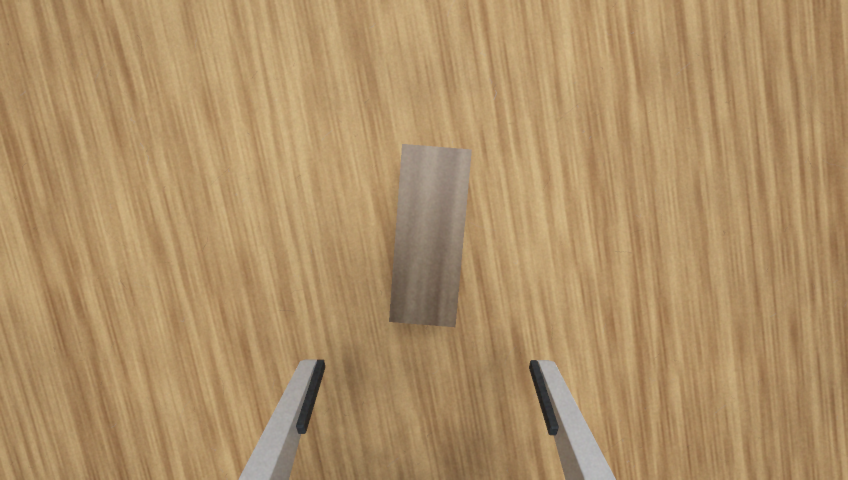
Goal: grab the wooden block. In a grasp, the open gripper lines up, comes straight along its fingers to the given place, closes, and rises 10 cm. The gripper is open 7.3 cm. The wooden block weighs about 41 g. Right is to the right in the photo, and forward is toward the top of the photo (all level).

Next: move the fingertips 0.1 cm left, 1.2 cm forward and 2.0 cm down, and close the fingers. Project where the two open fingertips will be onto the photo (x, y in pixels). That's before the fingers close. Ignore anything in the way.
(336, 313) and (515, 313)

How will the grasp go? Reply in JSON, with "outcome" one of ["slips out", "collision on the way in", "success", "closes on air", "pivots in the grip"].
{"outcome": "success"}

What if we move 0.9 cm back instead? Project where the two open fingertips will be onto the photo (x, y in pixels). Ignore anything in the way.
(325, 387) and (528, 388)

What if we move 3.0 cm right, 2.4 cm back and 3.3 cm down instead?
(413, 382) and (574, 383)
